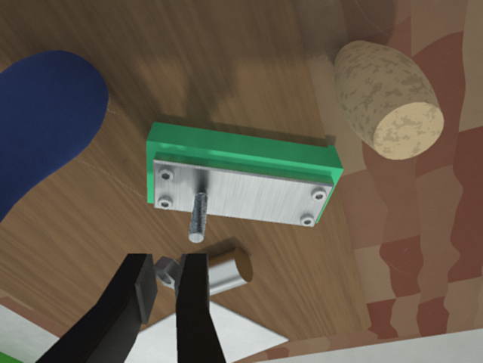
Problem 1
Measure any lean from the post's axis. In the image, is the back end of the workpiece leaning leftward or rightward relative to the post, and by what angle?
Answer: Leftward, 30.5°
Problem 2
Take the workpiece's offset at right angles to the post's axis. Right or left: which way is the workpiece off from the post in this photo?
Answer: It's off to the left.
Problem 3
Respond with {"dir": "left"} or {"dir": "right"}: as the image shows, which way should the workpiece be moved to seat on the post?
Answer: {"dir": "right"}
